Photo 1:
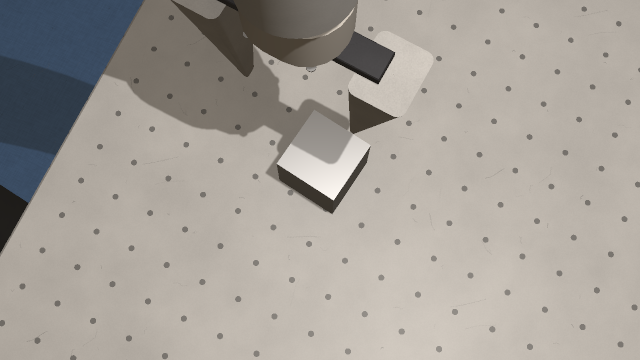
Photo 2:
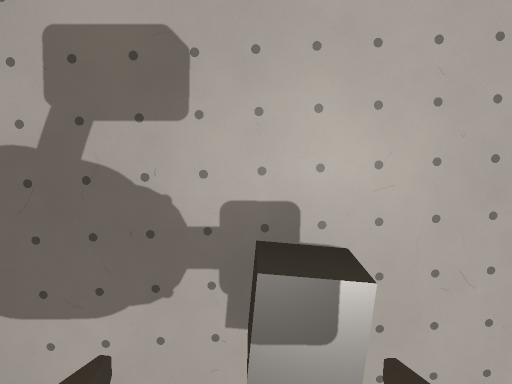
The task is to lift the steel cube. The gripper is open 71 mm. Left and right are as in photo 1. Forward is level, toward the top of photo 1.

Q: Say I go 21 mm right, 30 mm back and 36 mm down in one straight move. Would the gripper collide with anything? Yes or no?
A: No
